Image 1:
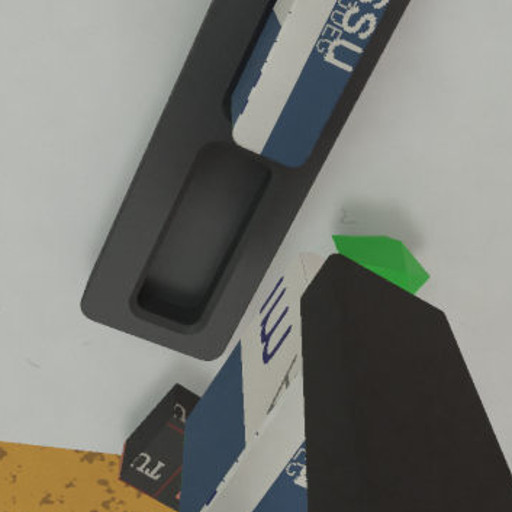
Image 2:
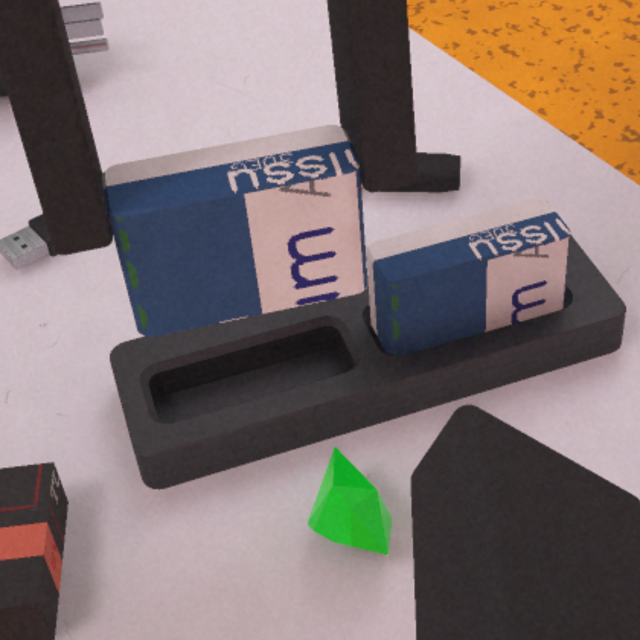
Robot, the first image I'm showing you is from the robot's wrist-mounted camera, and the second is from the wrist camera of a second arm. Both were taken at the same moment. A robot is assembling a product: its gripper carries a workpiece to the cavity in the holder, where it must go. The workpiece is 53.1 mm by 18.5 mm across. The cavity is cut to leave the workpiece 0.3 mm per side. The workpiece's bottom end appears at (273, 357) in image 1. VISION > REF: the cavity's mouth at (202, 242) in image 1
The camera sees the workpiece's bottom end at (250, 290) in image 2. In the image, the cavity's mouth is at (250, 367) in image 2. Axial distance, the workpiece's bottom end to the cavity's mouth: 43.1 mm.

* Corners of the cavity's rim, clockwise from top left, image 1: (210, 143), (277, 171), (194, 332), (131, 309)
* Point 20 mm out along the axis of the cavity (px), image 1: (200, 278)
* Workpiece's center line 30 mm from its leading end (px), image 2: (233, 187)
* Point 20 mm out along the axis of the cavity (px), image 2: (241, 313)
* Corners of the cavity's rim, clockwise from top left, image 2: (144, 371), (335, 317), (357, 363), (159, 421)
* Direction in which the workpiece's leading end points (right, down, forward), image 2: [0.05, 0.74, 0.67]
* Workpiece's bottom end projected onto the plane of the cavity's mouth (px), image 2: (269, 415)
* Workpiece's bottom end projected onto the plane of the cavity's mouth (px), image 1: (263, 266)

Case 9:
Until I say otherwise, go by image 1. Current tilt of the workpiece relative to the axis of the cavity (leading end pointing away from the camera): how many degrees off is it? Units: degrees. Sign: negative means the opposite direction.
0

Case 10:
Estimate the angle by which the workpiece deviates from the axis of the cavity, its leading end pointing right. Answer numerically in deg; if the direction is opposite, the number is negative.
0

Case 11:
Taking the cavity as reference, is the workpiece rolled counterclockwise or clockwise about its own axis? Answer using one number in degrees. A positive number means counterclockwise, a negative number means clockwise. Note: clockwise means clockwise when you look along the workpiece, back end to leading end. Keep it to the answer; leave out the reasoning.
-5

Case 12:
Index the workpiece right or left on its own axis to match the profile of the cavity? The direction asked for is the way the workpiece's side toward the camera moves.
Left

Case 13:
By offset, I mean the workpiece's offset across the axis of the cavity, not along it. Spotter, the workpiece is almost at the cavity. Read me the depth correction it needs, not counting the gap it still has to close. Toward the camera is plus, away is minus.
+8.1 mm

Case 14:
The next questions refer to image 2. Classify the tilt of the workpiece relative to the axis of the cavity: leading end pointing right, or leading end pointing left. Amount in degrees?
0°
